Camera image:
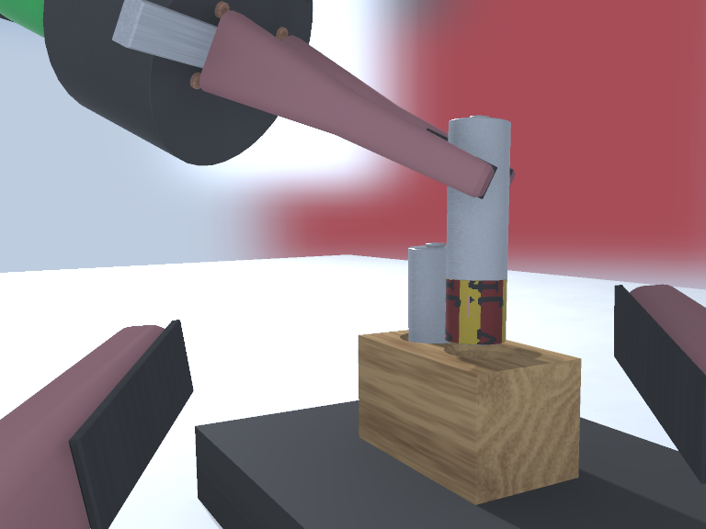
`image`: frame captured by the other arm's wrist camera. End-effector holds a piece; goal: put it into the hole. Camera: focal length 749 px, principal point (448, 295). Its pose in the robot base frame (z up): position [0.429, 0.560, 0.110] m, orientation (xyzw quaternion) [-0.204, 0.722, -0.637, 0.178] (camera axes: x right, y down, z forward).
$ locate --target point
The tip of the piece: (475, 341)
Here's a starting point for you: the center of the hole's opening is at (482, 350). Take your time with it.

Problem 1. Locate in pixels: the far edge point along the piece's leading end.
(475, 336)
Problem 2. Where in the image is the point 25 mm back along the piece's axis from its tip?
(476, 257)
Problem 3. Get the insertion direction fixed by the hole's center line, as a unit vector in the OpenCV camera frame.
[0.00, 0.99, 0.12]
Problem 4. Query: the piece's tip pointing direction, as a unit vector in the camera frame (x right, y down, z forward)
[-0.02, 1.00, 0.09]
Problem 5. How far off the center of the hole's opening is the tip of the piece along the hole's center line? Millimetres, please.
4.2 mm
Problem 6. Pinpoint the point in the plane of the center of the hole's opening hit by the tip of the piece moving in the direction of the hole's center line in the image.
(475, 354)
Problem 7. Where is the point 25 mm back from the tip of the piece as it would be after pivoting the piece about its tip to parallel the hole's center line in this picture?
(475, 258)
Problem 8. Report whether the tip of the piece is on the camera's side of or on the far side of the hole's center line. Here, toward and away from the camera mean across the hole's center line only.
camera's side
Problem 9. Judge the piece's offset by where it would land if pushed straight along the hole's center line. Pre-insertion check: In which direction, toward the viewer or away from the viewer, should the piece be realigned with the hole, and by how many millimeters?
Away from the viewer, 6.9 mm
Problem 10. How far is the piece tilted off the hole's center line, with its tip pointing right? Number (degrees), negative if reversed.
-1
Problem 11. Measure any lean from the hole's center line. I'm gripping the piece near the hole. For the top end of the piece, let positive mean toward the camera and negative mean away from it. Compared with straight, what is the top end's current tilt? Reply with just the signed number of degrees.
-2
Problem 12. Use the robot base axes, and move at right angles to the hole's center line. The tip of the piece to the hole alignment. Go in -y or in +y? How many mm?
7.1 mm -y
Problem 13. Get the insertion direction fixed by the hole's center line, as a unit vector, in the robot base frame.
[0.00, 0.00, -1.00]
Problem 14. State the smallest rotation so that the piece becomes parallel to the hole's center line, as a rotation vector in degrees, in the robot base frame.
[-2, 0, 0]
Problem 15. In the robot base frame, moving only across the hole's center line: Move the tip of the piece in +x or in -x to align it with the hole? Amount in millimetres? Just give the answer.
1.4 mm +x
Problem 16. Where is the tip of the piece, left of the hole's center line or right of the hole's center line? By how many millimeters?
2.3 mm left
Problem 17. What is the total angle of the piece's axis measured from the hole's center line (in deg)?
2
